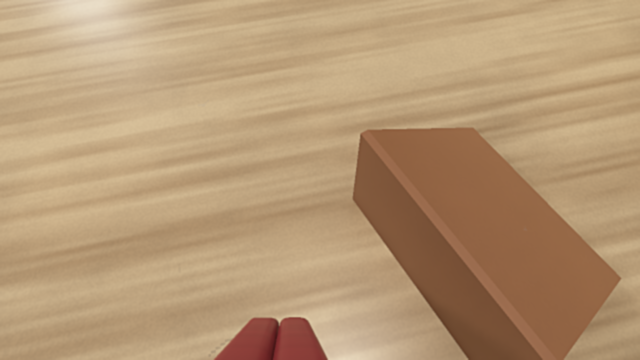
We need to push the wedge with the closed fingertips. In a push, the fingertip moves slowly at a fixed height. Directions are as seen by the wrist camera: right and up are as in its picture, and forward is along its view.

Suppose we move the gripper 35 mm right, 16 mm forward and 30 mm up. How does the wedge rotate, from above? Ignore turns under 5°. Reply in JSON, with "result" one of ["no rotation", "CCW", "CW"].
{"result": "CW"}

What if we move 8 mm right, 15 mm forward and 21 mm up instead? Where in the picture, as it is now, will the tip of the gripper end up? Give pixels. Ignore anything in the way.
(316, 226)

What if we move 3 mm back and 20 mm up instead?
(278, 241)
